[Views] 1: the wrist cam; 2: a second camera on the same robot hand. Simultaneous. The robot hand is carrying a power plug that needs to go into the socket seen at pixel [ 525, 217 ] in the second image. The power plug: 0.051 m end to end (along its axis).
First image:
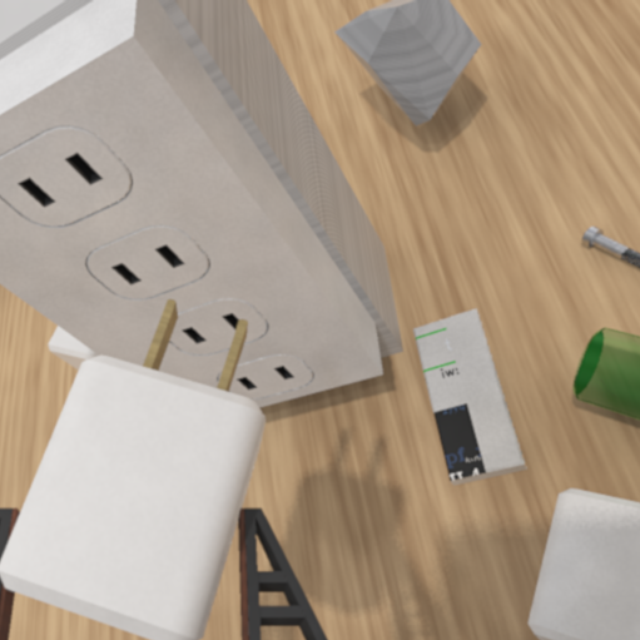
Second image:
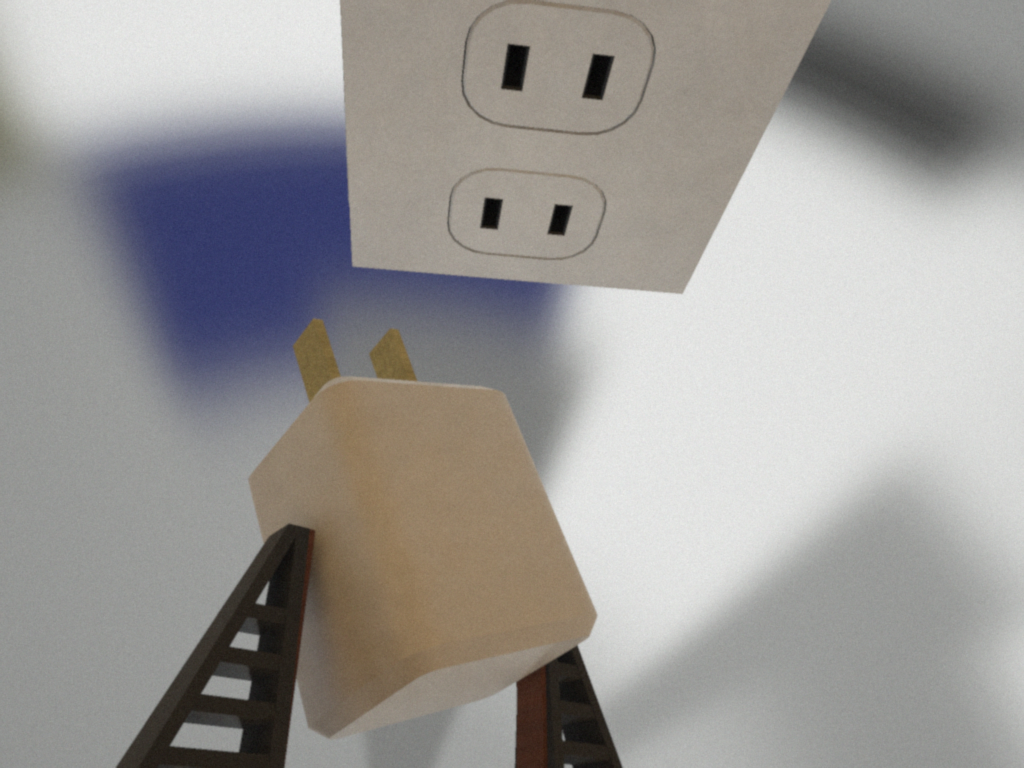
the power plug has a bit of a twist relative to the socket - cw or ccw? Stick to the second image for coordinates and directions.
cw
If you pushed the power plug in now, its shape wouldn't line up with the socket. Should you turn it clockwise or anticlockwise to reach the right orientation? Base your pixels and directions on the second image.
Turn it anticlockwise.
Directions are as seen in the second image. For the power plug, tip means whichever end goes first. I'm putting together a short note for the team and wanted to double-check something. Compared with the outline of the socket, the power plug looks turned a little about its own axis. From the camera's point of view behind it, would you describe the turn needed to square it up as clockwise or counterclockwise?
Counterclockwise
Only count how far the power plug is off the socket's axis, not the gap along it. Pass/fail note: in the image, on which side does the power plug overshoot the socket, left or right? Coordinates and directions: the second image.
Left
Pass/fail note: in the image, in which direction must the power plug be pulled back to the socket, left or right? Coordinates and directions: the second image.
Right
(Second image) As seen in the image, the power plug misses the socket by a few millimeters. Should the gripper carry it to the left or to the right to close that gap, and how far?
To the right, 28 mm
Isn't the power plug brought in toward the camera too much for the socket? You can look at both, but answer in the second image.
Yes
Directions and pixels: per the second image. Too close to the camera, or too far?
Too close.
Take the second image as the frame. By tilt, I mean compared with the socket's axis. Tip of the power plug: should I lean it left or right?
Right.
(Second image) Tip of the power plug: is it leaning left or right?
Left.
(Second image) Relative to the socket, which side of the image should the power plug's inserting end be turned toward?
Right
